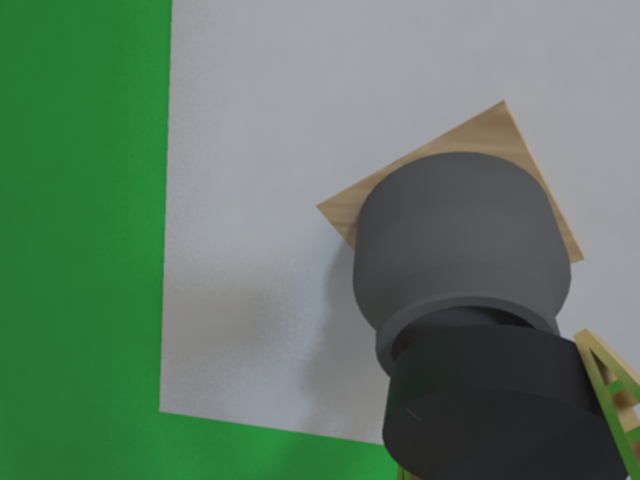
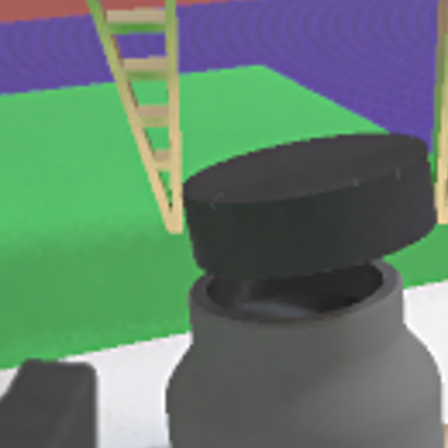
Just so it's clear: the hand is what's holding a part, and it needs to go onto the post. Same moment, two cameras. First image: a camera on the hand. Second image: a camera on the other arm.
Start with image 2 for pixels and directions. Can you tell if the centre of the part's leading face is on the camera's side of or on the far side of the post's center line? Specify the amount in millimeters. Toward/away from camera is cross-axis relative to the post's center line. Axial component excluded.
camera's side, 4.0 mm
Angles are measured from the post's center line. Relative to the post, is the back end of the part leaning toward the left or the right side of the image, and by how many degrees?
Toward the left side, 6 degrees
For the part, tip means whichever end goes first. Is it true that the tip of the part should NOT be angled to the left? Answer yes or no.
no
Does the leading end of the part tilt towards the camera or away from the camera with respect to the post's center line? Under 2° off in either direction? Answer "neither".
towards
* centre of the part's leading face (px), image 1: (498, 392)
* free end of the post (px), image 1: (465, 355)
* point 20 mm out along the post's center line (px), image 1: (474, 426)
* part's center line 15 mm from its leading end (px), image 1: (499, 452)
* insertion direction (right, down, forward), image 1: [0.10, -0.67, 0.74]
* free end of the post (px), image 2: (294, 283)
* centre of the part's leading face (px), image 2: (315, 238)
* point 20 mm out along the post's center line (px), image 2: (287, 193)
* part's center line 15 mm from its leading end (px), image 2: (303, 168)
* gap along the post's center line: 11.2 mm
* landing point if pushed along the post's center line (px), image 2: (319, 288)
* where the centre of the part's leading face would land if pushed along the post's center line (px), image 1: (492, 353)
